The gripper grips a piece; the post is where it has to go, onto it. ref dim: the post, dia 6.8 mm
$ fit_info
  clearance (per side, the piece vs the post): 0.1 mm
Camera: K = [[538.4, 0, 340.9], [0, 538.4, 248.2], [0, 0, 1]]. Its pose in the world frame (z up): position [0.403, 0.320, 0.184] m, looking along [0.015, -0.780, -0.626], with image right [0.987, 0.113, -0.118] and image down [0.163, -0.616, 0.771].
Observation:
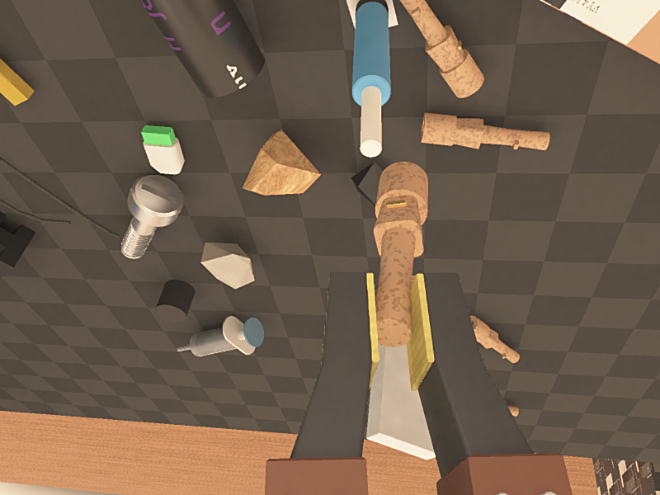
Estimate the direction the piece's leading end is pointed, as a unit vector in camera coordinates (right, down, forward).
[0.14, -0.62, 0.77]
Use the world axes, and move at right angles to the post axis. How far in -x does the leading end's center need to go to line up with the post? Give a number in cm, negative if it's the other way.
1.00
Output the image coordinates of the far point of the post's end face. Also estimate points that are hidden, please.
(371, 156)
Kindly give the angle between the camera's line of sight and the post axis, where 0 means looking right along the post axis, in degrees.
39°
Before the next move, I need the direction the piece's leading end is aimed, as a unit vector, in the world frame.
[0.04, -0.20, -0.98]
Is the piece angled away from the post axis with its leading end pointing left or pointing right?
right
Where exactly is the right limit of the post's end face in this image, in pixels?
(378, 150)
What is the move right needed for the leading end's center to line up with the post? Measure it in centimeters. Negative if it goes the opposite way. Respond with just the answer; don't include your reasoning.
-0.99
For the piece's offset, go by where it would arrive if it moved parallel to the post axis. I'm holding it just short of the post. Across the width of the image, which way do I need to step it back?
To the left.
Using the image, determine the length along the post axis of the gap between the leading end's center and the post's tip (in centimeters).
1.35 cm
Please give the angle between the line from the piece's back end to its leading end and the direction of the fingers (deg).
21°
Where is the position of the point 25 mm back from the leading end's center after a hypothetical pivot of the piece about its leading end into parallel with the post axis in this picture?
(407, 245)
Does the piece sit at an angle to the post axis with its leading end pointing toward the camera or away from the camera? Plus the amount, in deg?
away, 11°
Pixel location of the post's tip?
(370, 150)
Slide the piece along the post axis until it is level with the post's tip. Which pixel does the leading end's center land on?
(402, 153)
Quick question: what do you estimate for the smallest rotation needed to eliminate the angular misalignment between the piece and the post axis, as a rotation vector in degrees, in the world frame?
[10, 7, -1]
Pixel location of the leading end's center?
(403, 182)
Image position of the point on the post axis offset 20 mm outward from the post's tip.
(370, 194)
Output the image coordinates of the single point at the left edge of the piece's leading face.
(379, 182)
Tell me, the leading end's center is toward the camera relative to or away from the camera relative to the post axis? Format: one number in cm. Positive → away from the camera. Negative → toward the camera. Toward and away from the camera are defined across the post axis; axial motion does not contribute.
0.17
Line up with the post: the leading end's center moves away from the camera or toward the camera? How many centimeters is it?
toward, 0.17 cm
